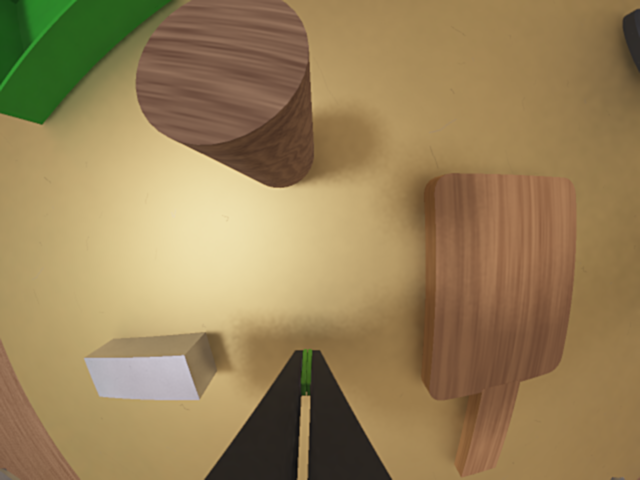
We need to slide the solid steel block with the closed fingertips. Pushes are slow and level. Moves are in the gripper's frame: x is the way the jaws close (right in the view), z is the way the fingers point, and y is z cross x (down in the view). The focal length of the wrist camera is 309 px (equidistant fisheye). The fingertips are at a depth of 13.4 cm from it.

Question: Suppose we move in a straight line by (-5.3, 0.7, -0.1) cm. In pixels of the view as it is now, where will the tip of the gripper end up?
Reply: (198, 363)

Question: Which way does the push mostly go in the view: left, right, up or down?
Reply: left

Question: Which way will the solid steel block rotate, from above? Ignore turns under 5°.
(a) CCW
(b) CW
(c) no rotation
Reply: c

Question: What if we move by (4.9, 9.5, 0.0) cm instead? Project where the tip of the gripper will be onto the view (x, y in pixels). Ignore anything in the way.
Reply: (389, 472)

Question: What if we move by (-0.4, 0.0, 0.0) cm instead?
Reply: (298, 354)

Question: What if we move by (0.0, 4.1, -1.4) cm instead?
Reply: (309, 438)
